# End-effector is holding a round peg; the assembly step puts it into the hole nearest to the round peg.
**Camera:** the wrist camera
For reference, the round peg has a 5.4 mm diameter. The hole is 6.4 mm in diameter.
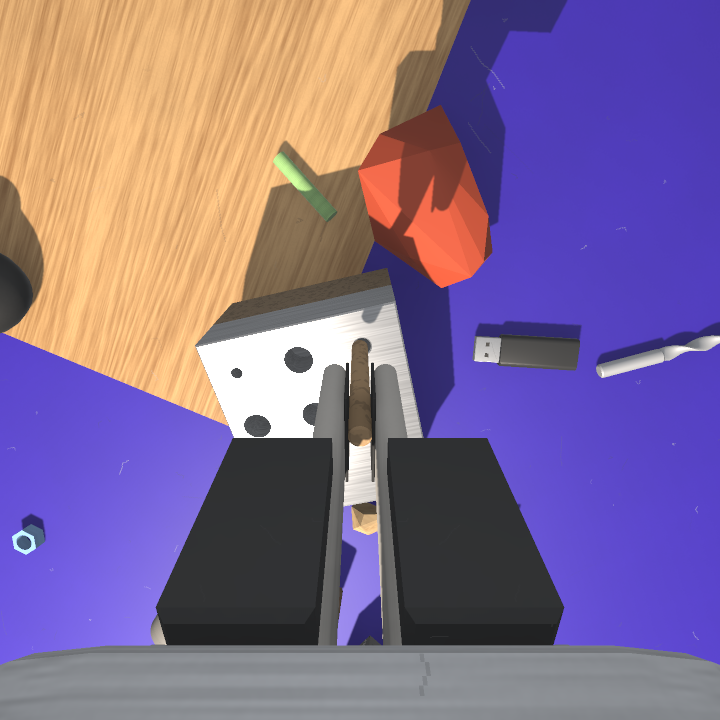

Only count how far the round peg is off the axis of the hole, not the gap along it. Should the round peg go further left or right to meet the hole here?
right
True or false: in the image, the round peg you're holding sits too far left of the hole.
True
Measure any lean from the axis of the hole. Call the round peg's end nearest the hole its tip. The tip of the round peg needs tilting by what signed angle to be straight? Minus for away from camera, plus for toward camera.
+1.5°
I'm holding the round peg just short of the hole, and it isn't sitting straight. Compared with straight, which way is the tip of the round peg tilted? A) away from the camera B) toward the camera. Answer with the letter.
A
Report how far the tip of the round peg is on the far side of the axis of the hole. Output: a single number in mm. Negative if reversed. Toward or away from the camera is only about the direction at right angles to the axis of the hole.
-4.4
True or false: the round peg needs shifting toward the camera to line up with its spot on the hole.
False
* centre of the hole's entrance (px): (362, 346)
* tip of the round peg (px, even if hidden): (359, 346)
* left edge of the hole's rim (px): (353, 346)
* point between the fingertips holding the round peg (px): (359, 401)
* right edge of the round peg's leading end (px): (366, 346)
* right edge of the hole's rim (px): (370, 346)
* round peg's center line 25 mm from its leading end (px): (359, 378)
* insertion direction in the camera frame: [0.00, -0.42, 0.91]
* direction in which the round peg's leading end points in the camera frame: [0.00, -0.39, 0.92]
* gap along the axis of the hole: 10.6 mm
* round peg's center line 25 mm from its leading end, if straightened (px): (359, 380)
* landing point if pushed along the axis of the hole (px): (359, 335)
